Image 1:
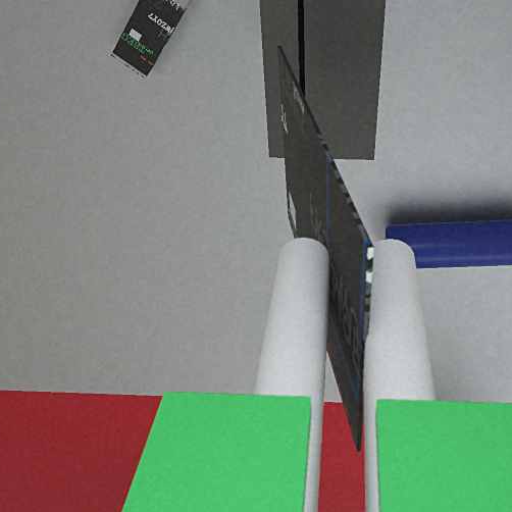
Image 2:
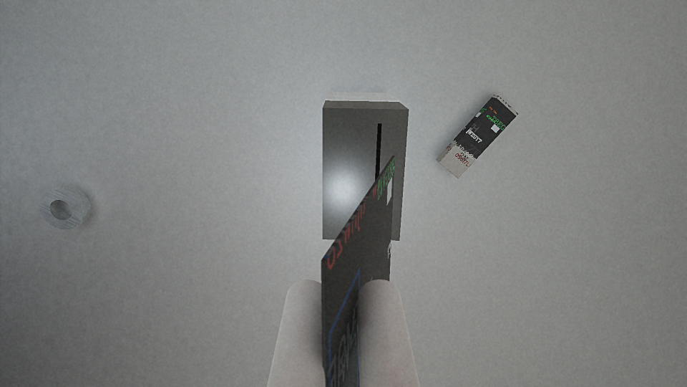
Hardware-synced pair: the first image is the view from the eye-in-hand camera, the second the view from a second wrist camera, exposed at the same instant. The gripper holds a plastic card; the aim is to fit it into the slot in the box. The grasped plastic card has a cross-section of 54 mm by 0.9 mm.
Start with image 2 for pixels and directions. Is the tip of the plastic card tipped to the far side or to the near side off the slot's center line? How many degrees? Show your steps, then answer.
Tip at (390, 223)
50 mm back along its center line: (364, 290)
If it were straight, that would be at (412, 297)
The difference has a component of 15.3 px to the near side
At about 3.19 px/mm, that's 15.3 / 3.19 = 4.8 mm
Its back end leans asin(4.8 / 50) = 6° that way, so its tip points to the far side
=> 6° to the far side
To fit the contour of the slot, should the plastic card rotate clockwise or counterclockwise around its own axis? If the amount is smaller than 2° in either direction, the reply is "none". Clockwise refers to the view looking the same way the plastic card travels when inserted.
none
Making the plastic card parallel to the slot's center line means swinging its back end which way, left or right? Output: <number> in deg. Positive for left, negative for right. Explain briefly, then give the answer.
Tip at (390, 223)
50 mm back along its center line: (364, 290)
If it were straight, that would be at (412, 297)
The difference has a component of 44.1 px left
At about 3.69 px/mm, that's 44.1 / 3.69 = 12.0 mm
Its back end leans asin(12.0 / 50) = 14° that way, so its tip points right
=> -14
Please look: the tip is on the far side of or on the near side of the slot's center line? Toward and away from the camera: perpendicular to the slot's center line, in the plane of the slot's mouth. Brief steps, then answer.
Image 2: tip at (390, 223), slot at (377, 176)
Image 1: tip at (284, 140), slot at (301, 73)
Let g be the gap along the axis, d the offset away from image 2's camera, and s the offset to the right in image 2
s ≈ -0.1 mm
In image 2 it looks 19.3 mm out along the axis: 0.29 g + 0.96 d = 19.3
In image 1 it looks 18.8 mm out along the axis: 0.36 g - 0.81 d + 0.47 s = 18.8
Solving: g = 58.1 mm, d = 2.6 mm
=> far side
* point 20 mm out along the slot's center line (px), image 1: (297, 95)
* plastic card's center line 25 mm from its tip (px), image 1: (300, 186)
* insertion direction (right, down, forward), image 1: [0.06, -0.64, 0.76]
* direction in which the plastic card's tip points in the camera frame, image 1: [-0.20, -0.64, 0.74]
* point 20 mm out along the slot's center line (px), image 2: (380, 187)
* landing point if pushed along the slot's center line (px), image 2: (378, 180)
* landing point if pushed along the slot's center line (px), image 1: (300, 68)
